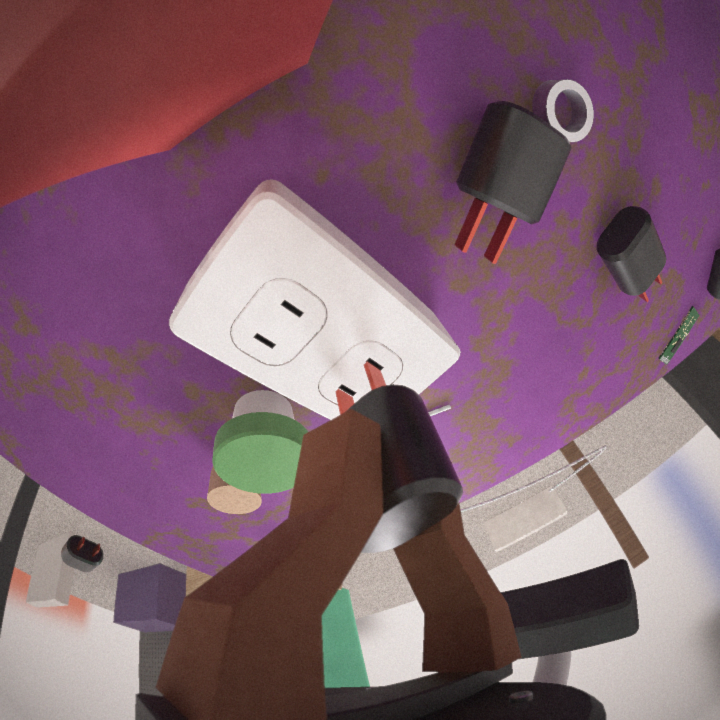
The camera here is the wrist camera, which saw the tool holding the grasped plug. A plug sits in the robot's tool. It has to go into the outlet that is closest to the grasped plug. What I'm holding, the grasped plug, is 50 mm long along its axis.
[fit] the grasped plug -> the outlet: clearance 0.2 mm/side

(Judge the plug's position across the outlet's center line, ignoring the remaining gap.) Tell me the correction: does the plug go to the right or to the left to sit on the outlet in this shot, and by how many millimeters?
To the right, 1.2 millimeters

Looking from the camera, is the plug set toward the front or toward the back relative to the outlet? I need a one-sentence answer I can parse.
It is set toward the front.
